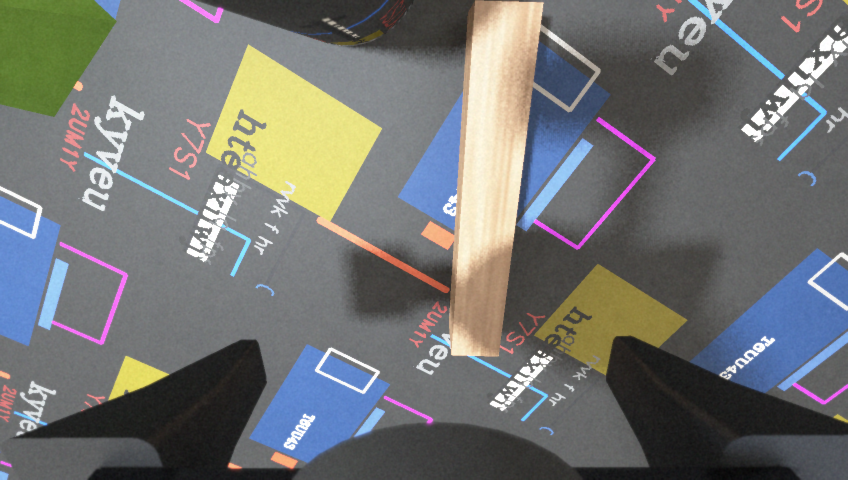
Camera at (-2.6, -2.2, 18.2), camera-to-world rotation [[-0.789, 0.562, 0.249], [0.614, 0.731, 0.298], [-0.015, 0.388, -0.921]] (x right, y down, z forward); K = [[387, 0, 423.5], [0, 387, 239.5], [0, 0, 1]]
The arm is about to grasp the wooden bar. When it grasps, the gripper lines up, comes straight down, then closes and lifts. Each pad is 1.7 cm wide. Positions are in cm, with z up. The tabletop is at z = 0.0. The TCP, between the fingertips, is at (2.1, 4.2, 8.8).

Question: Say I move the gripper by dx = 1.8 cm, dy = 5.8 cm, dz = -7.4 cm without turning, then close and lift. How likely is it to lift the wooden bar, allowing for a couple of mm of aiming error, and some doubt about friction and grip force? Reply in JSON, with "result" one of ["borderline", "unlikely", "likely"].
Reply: {"result": "borderline"}

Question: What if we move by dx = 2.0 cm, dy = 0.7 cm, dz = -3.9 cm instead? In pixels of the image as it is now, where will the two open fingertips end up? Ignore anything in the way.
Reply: (280, 330) and (533, 328)

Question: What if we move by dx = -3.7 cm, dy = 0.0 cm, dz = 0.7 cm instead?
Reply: (347, 311) and (748, 307)

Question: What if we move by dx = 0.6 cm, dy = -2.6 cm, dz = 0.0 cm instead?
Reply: (182, 312) and (547, 308)
